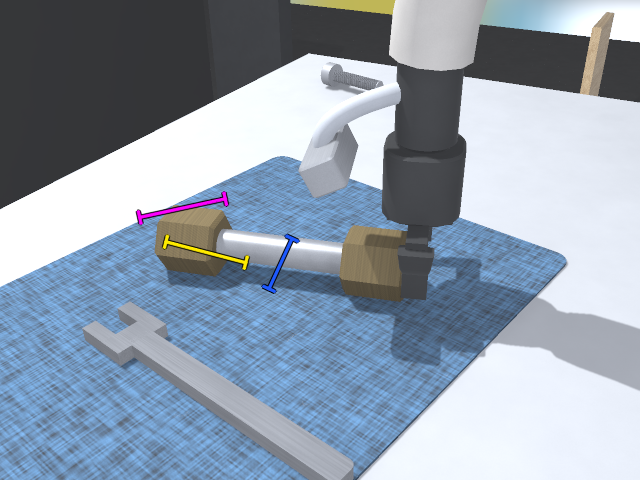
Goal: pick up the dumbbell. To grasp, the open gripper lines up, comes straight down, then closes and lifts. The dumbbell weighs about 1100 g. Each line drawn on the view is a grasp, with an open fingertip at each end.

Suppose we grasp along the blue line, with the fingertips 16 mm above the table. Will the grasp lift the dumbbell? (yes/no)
yes
